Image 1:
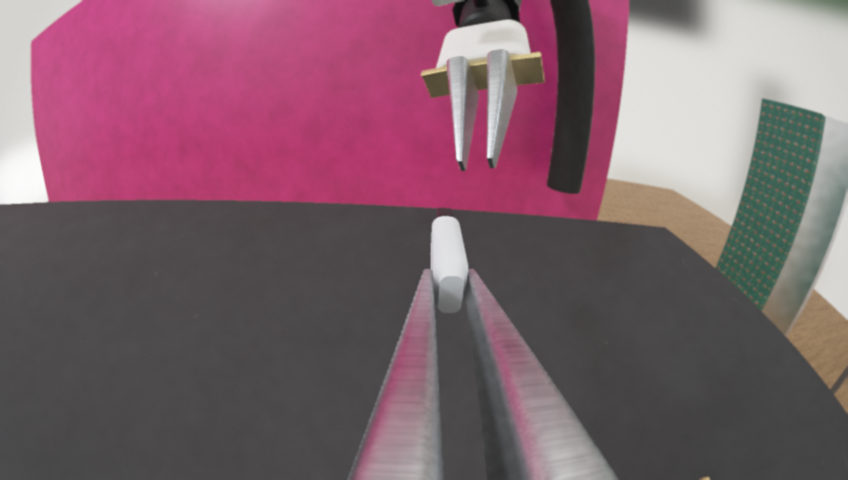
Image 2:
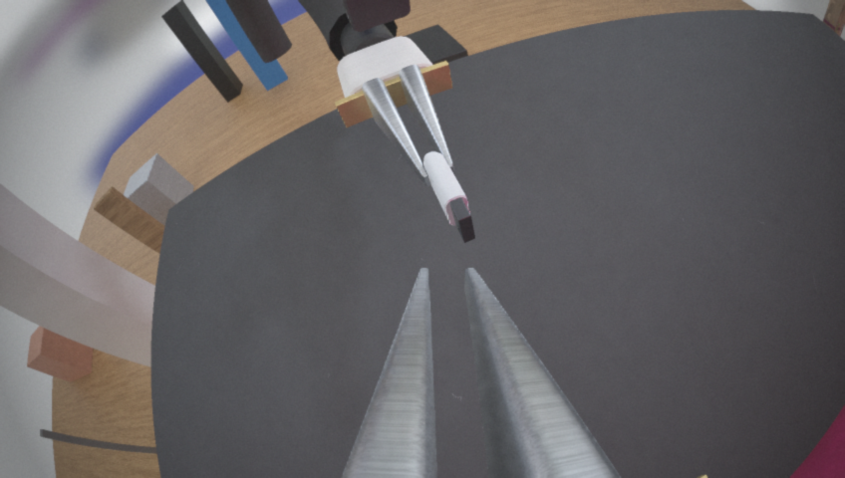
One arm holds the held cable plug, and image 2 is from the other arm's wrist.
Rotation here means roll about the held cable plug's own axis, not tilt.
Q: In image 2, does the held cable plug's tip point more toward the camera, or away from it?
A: Toward
